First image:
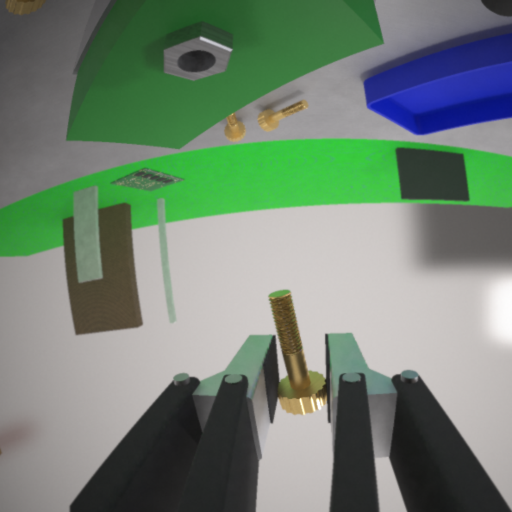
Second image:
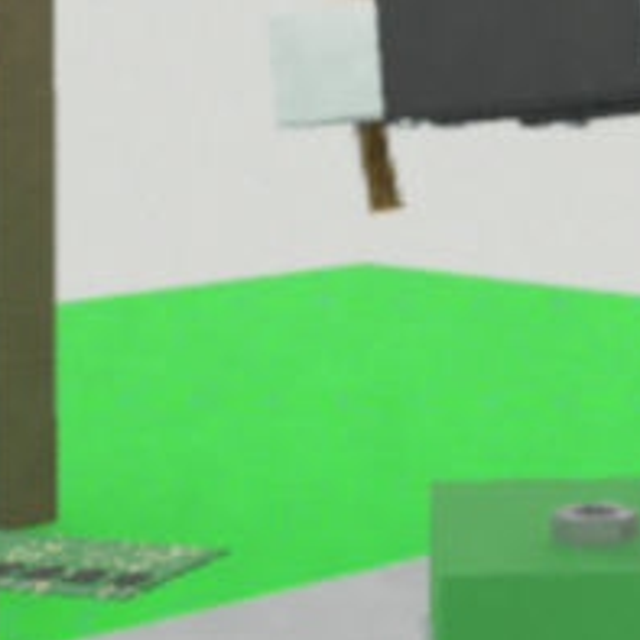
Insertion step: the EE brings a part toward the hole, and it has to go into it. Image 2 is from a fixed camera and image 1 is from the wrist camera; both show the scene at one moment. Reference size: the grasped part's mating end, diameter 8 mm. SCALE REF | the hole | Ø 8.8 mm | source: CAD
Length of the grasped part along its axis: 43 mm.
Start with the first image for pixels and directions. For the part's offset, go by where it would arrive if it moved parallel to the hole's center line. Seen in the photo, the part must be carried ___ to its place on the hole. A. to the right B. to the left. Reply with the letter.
B
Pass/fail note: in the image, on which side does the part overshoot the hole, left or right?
Right
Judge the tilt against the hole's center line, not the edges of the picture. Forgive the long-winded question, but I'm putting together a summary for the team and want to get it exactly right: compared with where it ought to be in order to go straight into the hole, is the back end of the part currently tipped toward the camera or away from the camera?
Away
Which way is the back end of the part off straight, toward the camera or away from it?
Away from the camera, by 9.1°.
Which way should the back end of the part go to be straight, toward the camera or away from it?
Toward the camera, by 9.1°.
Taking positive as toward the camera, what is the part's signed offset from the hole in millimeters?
-40.6 mm
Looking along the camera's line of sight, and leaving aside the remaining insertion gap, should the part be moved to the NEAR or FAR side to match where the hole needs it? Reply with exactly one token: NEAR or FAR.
NEAR
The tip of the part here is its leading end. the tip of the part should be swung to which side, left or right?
right
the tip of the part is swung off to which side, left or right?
left
